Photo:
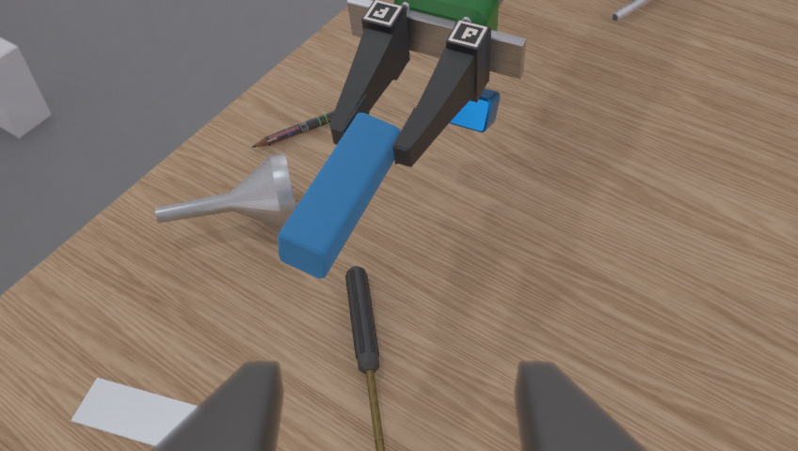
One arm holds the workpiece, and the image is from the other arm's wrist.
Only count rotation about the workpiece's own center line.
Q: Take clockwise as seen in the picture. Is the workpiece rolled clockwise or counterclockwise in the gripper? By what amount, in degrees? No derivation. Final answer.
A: 9.5° clockwise

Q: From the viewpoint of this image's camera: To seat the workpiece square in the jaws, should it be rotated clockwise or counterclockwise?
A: counterclockwise

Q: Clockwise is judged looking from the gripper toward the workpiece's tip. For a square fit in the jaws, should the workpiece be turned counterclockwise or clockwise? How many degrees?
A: 9.5° clockwise
